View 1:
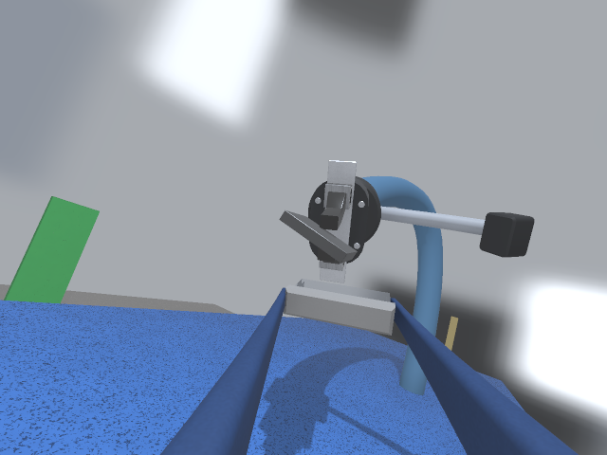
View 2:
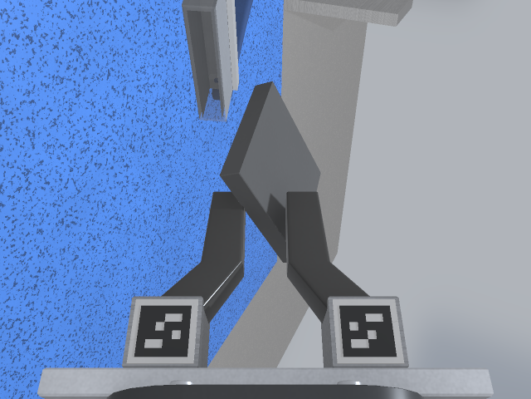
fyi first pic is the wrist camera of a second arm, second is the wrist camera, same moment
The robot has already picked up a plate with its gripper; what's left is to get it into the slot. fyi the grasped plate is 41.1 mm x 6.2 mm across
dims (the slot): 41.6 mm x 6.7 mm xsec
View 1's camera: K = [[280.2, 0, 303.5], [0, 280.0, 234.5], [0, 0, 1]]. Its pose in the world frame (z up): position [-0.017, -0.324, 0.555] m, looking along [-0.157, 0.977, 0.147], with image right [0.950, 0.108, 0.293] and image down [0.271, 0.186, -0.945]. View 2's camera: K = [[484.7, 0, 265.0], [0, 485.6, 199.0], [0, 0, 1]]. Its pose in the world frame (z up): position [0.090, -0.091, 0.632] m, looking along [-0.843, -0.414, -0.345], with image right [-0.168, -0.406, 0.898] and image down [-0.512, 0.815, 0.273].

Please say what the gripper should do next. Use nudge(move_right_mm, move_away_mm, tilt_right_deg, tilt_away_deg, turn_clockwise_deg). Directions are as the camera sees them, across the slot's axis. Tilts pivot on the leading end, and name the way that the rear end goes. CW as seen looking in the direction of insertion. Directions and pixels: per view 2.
nudge(-29.6, -15.9, 8, 3, 27)
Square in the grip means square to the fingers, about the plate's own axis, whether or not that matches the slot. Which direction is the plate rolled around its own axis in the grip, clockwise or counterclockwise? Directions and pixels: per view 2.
counterclockwise
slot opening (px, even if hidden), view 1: (343, 294)
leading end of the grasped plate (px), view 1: (311, 235)
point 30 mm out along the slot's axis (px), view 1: (349, 278)
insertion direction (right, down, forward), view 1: [-0.27, 0.12, -0.96]
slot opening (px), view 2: (206, 71)
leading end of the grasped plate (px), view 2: (290, 131)
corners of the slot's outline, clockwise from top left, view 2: (186, 10), (210, 11), (221, 119), (202, 118)
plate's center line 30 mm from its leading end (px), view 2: (269, 200)
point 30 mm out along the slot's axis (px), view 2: (187, 145)
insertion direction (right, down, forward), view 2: [0.10, -0.82, 0.56]
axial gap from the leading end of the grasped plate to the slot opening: 3.9 mm
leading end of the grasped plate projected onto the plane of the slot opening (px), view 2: (291, 123)
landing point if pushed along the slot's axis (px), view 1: (310, 236)
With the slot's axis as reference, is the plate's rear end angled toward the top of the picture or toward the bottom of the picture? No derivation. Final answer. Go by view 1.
down
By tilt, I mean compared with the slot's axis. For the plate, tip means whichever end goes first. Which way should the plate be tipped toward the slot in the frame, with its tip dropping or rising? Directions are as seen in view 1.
dropping
